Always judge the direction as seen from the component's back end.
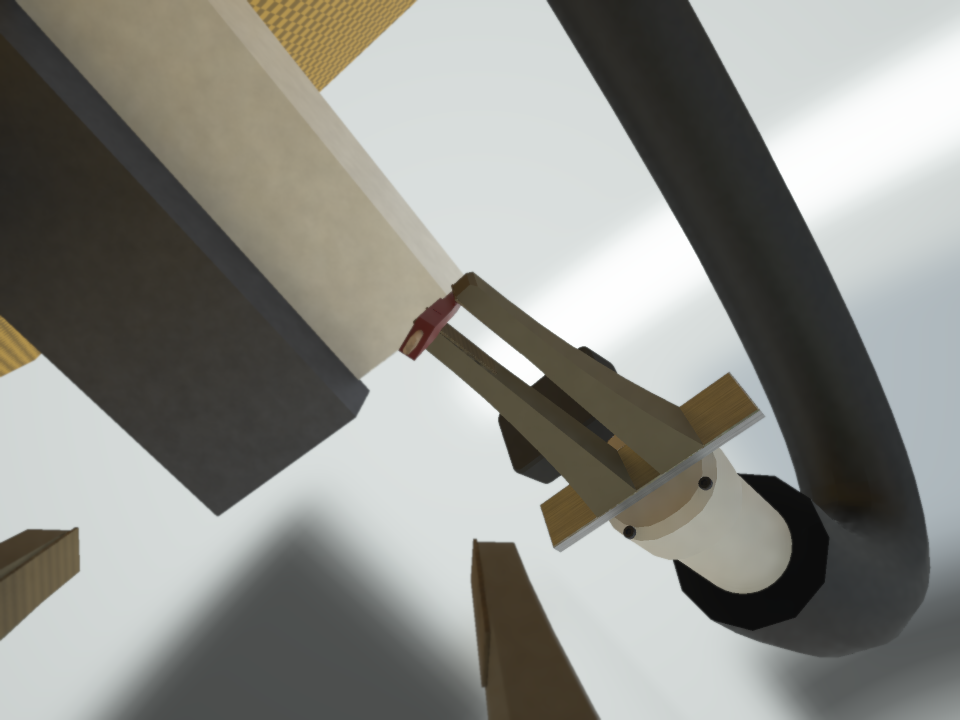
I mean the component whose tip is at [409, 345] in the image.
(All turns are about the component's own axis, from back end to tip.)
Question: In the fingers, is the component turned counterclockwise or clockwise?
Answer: clockwise
